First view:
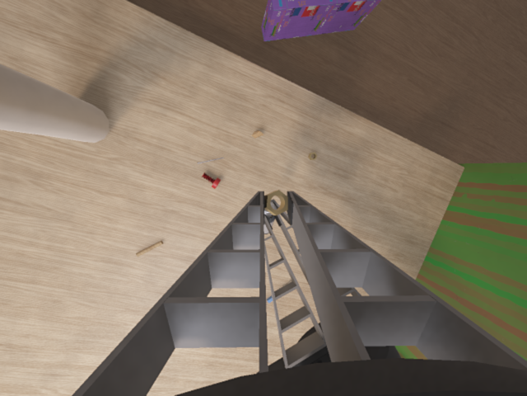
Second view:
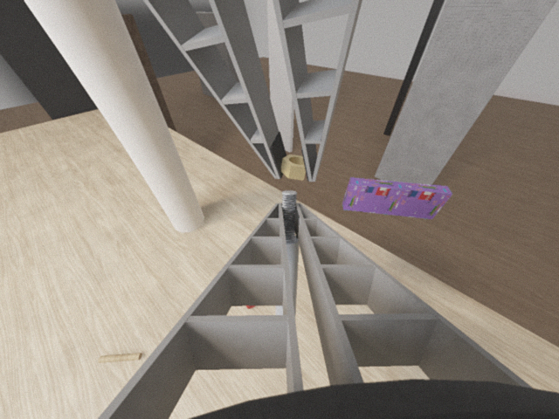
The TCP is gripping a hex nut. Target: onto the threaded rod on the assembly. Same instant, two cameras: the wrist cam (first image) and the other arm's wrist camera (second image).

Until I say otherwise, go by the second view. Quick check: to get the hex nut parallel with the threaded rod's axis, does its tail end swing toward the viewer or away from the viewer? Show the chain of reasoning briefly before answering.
If it were straight, the hex nut would be seen about 83° from end-on
It's seen about 64° from end-on
Its tail end leans 83 - 64 = 19° toward the viewer, so its leading end points away from the viewer
Final answer: Away
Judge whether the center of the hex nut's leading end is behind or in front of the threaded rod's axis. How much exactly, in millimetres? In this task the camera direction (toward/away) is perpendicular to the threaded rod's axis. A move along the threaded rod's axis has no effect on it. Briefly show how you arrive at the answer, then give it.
The second view: leading end at [295, 173], threaded rod at [289, 192]
The first view: leading end at [273, 202], threaded rod at [268, 207]
Let g be the gap along the axis, d the offset away from the second view's camera, and s the offset to the right in the second view
s ≈ 3.1 mm
In the second view it looks 11.8 mm out along the axis: 0.98 g + 0.21 d = 11.8
In the first view it looks 3.8 mm out along the axis: 0.26 g + 0.84 d + 0.48 s = 3.8
Solving: g = 12.3 mm, d = -1.0 mm
Final answer: 1.0 mm in front
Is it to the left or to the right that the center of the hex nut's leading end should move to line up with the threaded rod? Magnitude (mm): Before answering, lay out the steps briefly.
Leading end at [295, 173], threaded rod at [289, 192]
Gap along the axis ≈ 12.3 mm
Pushed straight on, it lands at [294, 192]
Its miss has a component of 4.9 px to the right
Scale that way ≈ 1.54 px/mm
Offset = 4.9 / 1.54 = 3.2 mm
Final answer: 3.2 mm left
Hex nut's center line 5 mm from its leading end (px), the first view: [276, 202]
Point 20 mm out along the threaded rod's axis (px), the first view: [270, 200]
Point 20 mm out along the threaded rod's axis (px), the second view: [290, 160]
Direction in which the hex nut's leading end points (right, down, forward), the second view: [-0.15, 0.78, 0.61]
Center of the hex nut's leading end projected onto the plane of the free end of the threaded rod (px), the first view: [272, 206]
